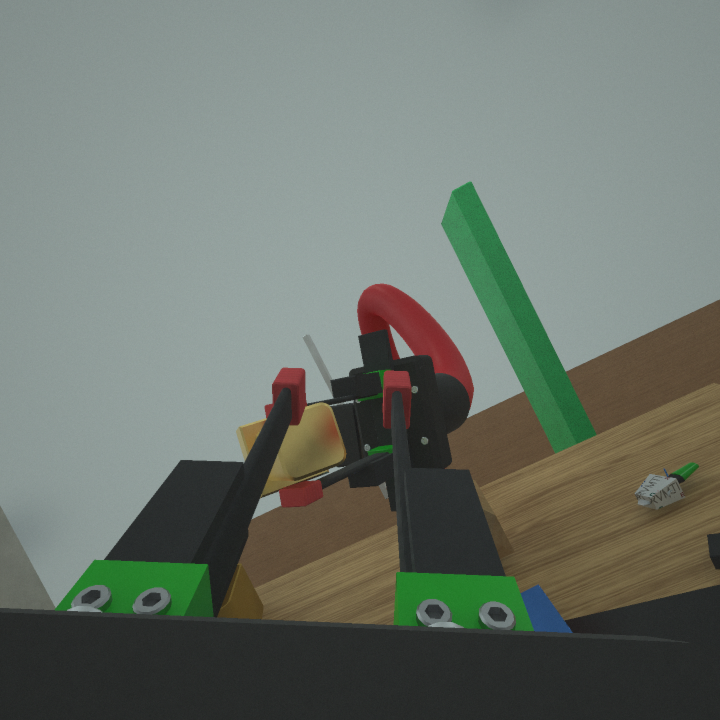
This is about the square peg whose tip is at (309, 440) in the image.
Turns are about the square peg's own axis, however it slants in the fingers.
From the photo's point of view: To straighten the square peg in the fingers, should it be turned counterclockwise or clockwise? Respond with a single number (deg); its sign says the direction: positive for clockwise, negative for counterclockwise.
6
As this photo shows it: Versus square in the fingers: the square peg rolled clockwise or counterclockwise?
counterclockwise
